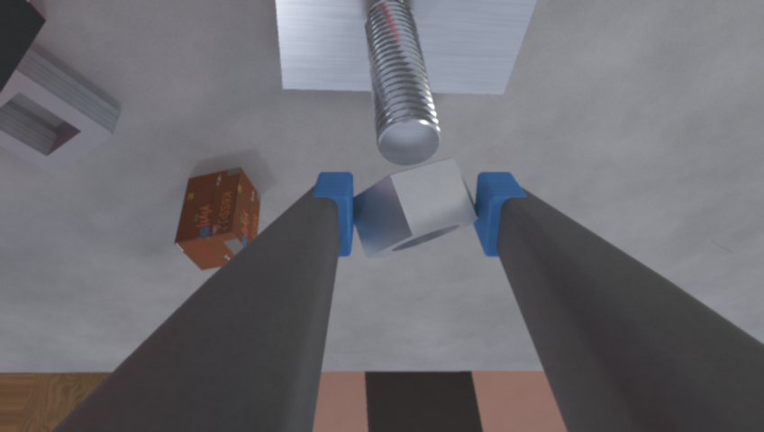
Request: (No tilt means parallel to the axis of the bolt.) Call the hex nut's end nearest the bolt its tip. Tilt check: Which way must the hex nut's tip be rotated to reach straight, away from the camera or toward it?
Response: The tip must be rotated 28.2° away from the camera.
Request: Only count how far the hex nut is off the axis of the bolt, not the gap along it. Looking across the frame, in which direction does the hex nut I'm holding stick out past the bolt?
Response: To the left.
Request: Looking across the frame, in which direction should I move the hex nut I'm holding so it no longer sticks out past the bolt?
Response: To the right.
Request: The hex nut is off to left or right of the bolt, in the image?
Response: Left
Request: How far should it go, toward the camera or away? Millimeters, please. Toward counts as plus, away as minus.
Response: +2.8 mm
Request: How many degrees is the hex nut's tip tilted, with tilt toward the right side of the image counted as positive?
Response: -11.8°
